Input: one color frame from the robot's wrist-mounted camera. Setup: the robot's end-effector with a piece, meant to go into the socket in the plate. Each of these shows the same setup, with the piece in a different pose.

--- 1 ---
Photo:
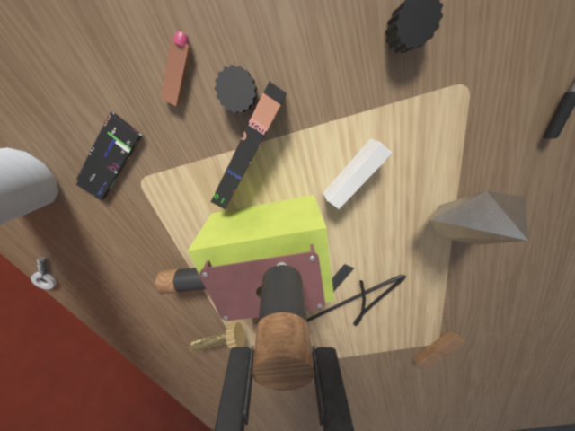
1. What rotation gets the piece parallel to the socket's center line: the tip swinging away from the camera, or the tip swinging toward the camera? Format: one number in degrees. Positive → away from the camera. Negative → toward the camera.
0
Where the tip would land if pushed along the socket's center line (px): (282, 265)

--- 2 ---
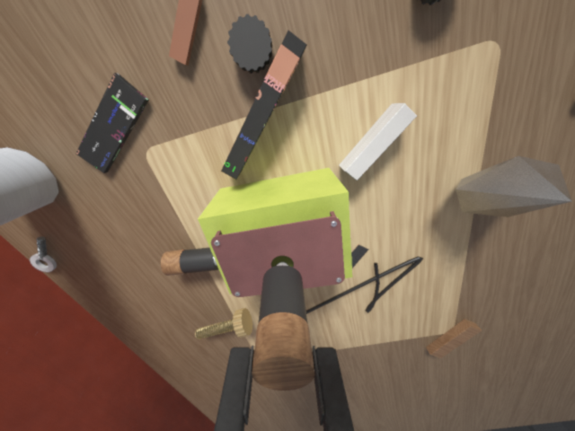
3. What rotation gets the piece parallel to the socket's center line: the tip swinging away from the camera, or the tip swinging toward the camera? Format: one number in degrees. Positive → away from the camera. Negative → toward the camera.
0
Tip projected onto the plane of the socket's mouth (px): (282, 264)

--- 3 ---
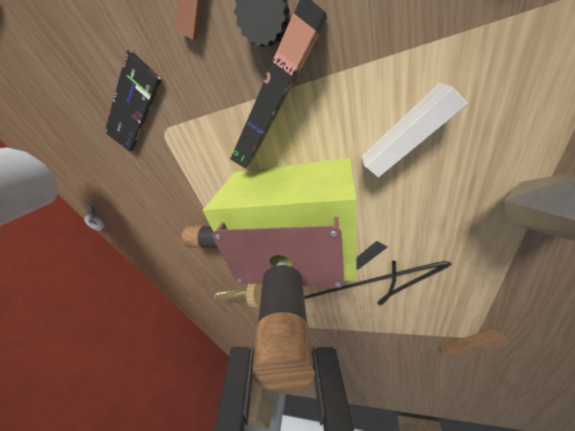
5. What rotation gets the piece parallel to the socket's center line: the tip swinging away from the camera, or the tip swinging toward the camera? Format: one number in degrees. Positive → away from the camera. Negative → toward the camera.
-12
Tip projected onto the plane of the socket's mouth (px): (282, 263)
